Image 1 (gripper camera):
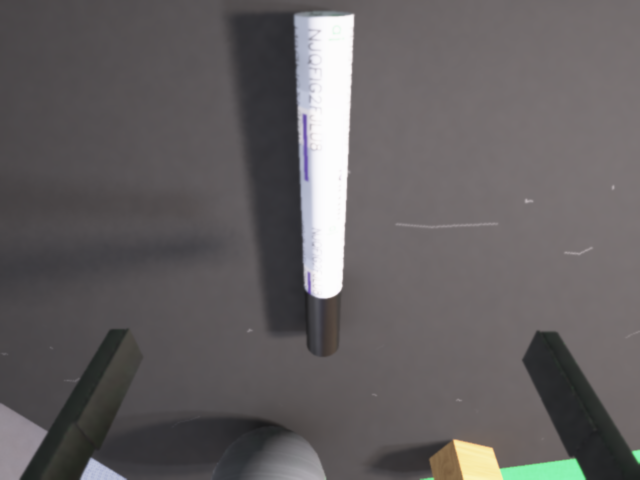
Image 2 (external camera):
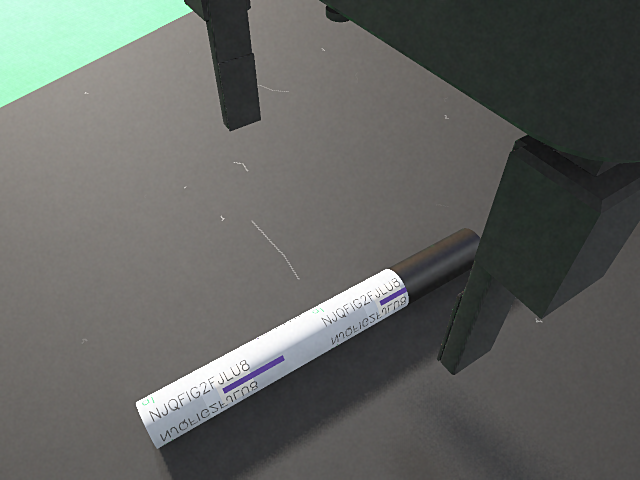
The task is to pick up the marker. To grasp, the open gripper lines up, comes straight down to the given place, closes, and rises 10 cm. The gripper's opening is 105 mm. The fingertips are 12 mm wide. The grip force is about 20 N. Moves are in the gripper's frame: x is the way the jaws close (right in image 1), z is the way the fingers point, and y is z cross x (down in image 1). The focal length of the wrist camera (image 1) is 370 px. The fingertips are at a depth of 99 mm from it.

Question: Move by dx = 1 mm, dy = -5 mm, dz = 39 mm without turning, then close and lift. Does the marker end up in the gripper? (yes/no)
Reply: no

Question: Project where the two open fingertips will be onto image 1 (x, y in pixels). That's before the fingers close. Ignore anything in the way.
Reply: (182, 244) and (487, 243)

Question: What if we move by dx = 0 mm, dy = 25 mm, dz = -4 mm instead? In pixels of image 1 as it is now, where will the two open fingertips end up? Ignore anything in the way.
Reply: (157, 404) and (507, 408)

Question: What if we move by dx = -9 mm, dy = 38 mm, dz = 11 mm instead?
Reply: (156, 384) and (453, 387)

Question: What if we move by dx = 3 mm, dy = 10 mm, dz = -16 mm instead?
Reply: (135, 421) and (557, 426)
